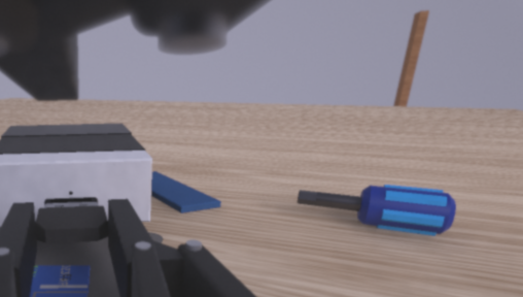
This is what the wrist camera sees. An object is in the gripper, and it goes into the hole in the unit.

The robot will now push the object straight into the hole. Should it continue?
Yes. It's lined up and straight, so push it straight in.

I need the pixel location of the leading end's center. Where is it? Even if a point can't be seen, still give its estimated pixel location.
(71, 208)

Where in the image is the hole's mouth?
(71, 203)

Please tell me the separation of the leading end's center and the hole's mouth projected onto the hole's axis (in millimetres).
6.5 mm

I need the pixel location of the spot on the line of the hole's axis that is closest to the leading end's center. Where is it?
(71, 208)

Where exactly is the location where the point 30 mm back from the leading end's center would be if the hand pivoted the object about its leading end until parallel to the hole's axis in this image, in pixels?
(72, 231)

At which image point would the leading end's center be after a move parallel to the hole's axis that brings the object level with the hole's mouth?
(71, 203)
